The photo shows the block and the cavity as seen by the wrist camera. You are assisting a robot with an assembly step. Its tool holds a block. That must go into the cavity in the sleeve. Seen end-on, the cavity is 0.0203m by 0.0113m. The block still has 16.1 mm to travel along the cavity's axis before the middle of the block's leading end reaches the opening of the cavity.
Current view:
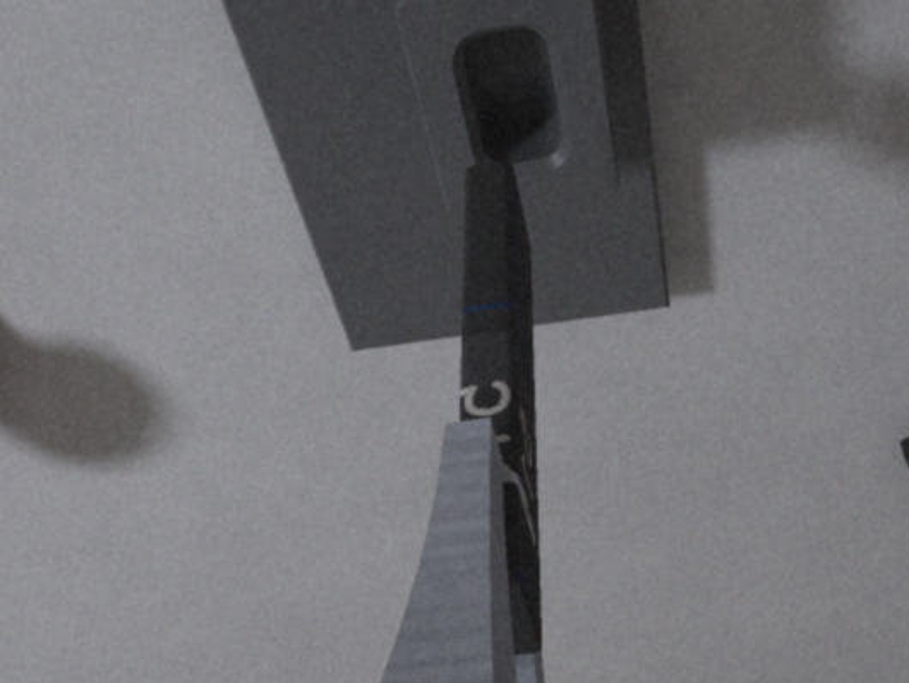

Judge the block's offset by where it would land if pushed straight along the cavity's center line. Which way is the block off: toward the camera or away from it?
Away from the camera, 5 mm.
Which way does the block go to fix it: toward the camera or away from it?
Toward the camera, 5 mm.
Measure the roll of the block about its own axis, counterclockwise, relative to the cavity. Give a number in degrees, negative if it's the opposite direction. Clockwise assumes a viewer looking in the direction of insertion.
0.3
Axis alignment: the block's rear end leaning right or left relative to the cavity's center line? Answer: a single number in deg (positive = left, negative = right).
0.2
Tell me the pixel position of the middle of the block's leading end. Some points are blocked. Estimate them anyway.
(499, 210)
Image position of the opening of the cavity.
(514, 104)
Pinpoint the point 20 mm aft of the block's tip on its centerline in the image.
(499, 313)
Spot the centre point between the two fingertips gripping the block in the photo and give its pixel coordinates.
(493, 500)
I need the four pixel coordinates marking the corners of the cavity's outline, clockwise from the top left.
(457, 44), (543, 29), (566, 160), (486, 173)
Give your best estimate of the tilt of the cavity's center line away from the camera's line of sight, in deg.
33.4
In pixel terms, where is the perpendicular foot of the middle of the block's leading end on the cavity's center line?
(515, 178)
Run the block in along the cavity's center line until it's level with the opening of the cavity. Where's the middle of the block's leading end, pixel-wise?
(498, 136)
